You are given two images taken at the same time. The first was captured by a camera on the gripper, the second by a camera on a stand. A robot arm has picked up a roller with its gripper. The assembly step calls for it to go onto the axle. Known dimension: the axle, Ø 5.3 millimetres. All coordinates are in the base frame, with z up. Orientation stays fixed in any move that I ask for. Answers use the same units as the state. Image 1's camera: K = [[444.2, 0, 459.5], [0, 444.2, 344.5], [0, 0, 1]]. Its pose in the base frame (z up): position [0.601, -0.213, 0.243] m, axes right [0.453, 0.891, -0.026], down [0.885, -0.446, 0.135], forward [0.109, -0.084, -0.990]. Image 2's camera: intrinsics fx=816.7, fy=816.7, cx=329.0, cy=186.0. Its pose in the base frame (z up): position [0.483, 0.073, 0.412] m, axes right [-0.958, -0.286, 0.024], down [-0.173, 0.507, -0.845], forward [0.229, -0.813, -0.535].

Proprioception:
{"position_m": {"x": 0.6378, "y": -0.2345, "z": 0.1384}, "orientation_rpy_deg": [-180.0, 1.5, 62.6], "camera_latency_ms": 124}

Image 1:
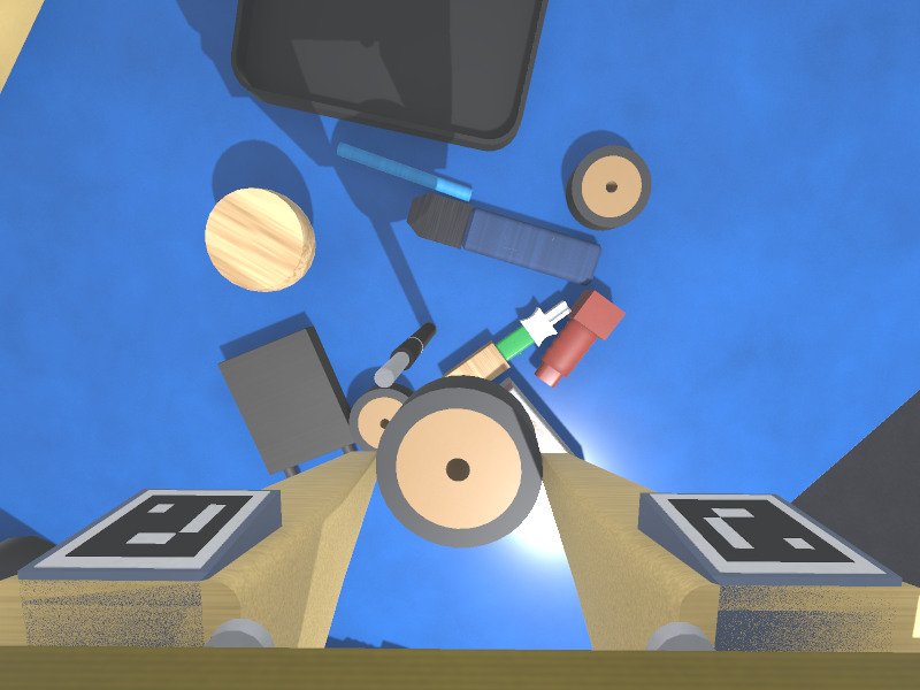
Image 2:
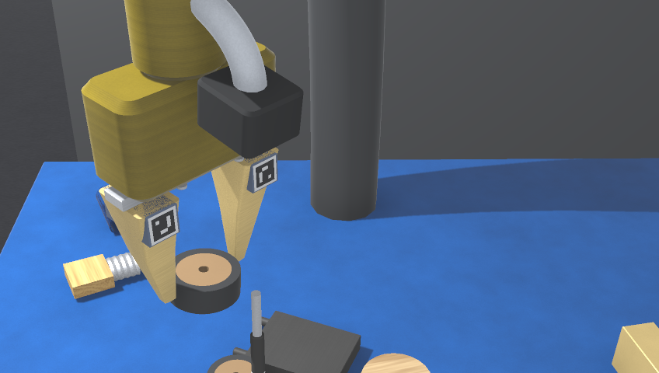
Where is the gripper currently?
{"x": 0.6378, "y": -0.2345, "z": 0.1384}
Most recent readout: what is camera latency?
124 ms
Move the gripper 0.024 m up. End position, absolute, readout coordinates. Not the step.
{"x": 0.6378, "y": -0.2345, "z": 0.1624}
